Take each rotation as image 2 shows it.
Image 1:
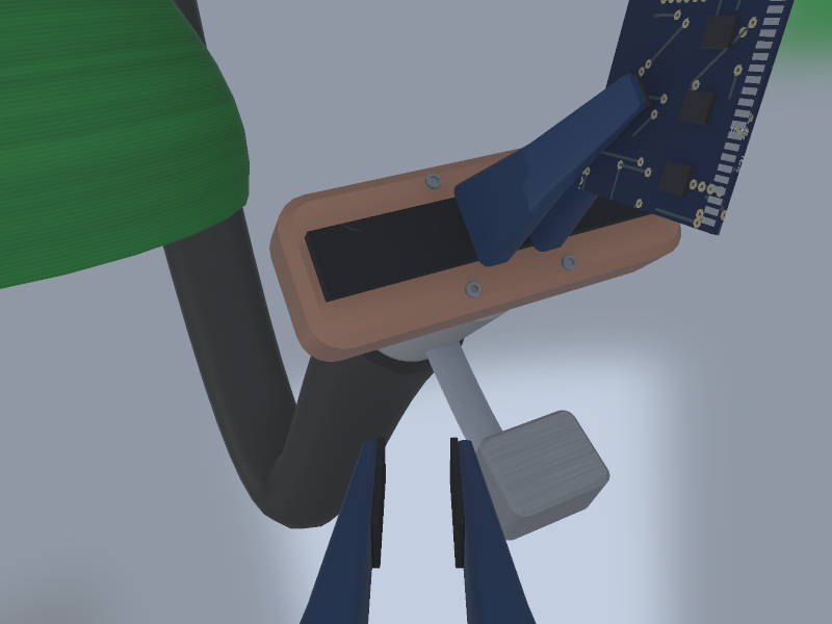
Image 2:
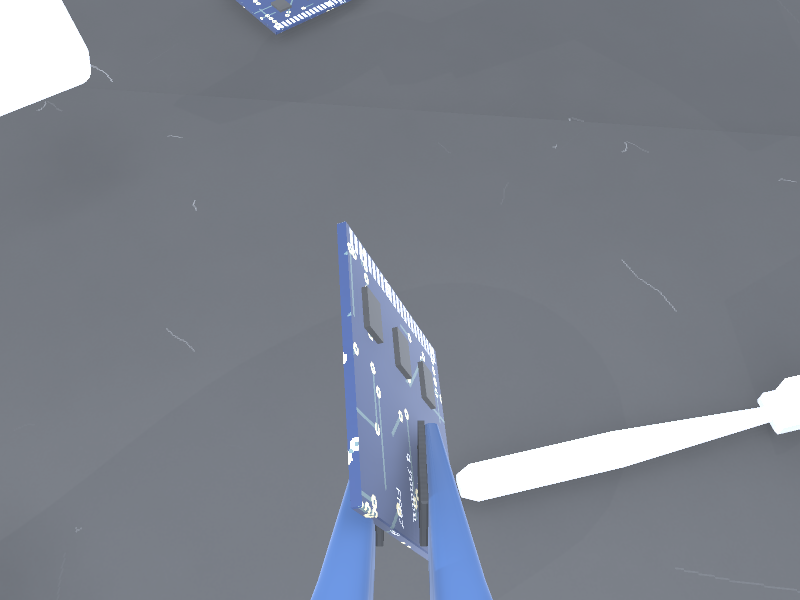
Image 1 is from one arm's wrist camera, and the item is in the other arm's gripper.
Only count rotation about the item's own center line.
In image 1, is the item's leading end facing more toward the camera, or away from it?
Toward
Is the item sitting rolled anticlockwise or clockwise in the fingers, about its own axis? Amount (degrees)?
Anticlockwise, 20°
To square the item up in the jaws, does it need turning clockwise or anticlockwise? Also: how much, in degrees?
Clockwise, 20°
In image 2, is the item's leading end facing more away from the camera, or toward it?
Away
